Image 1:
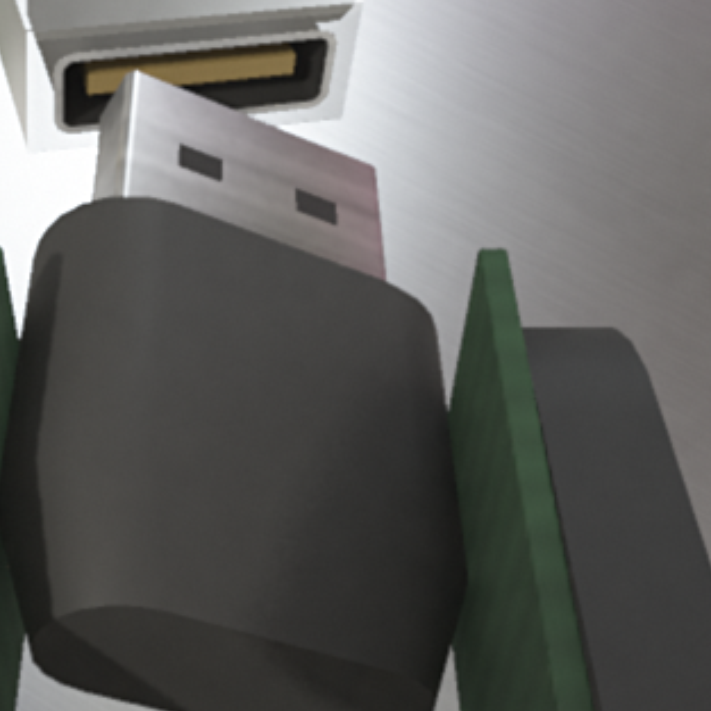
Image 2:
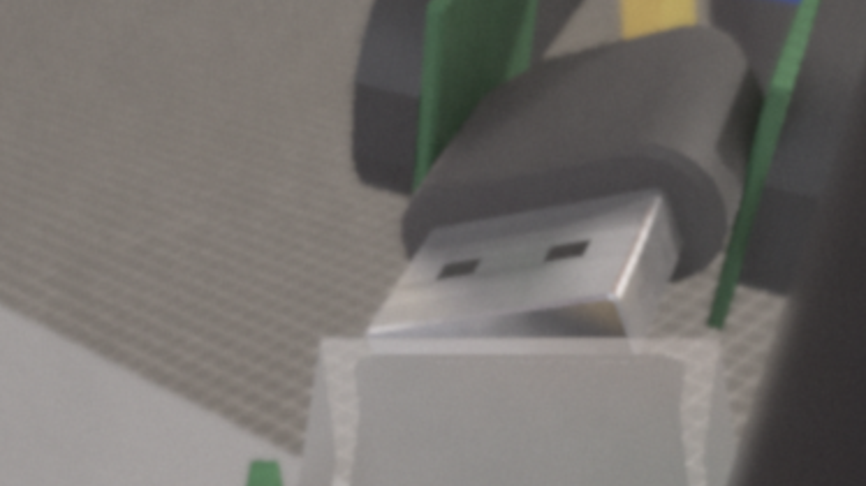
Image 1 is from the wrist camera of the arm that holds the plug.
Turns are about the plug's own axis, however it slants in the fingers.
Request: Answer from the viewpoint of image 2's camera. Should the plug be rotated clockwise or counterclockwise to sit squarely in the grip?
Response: clockwise
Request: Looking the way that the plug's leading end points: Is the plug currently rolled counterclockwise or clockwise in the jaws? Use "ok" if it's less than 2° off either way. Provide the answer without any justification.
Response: clockwise
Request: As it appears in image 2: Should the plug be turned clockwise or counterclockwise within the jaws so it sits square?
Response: clockwise
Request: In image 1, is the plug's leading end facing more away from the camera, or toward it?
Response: away
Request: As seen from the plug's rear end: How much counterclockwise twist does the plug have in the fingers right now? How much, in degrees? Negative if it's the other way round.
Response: -27.5
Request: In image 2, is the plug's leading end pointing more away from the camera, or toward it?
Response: toward
